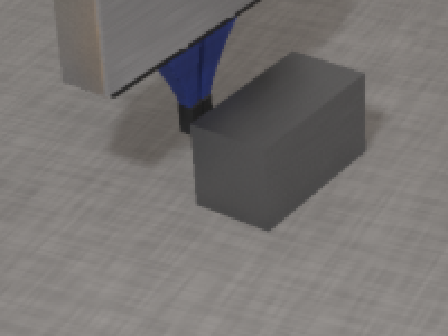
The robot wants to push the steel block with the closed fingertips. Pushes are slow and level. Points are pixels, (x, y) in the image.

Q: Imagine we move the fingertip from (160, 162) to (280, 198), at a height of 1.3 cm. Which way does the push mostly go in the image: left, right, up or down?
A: right

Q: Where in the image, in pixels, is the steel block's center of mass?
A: (281, 138)

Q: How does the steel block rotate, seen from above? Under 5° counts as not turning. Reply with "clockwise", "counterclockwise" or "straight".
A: counterclockwise
